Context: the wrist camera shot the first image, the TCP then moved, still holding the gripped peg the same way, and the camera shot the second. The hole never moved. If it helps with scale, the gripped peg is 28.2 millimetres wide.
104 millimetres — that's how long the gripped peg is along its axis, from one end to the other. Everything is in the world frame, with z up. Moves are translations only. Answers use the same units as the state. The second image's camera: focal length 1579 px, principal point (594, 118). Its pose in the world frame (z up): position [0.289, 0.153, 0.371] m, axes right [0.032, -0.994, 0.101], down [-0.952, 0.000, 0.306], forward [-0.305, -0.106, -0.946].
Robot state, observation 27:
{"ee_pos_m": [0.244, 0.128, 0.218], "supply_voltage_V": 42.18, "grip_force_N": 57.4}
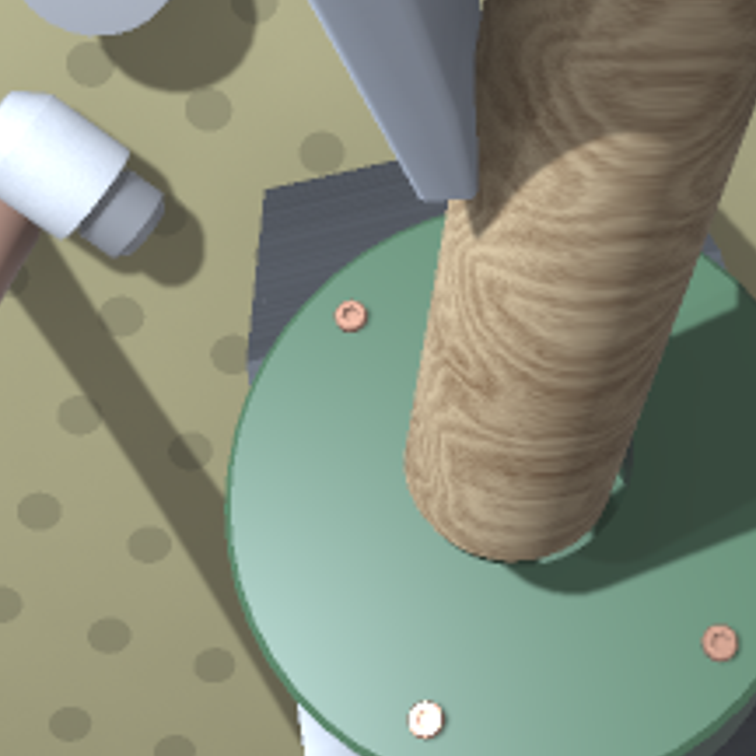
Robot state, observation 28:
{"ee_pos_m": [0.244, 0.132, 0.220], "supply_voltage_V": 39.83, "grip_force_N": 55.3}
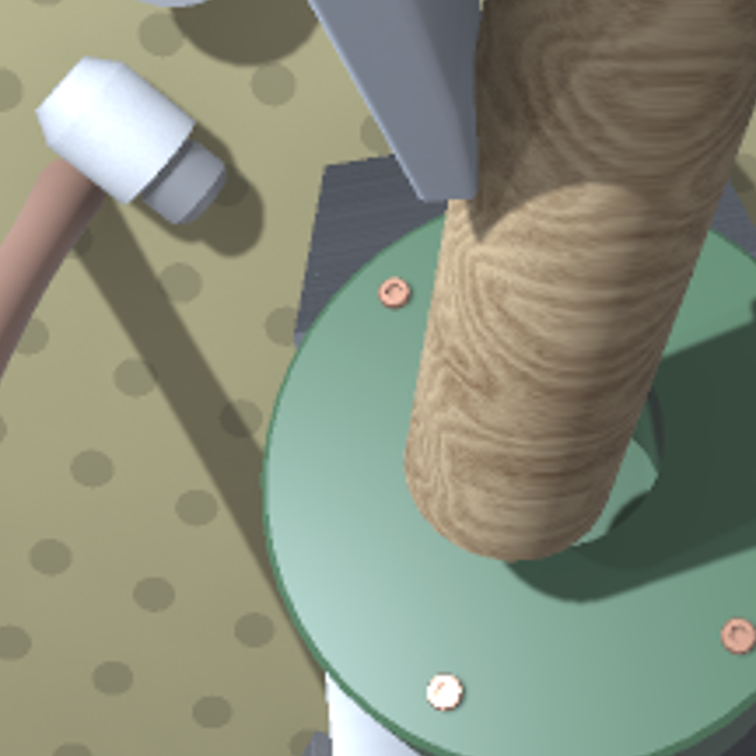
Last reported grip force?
55.3 N
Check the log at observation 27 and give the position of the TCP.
[0.244, 0.128, 0.218]
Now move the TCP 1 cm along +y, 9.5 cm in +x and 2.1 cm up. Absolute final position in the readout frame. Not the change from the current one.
[0.339, 0.142, 0.241]
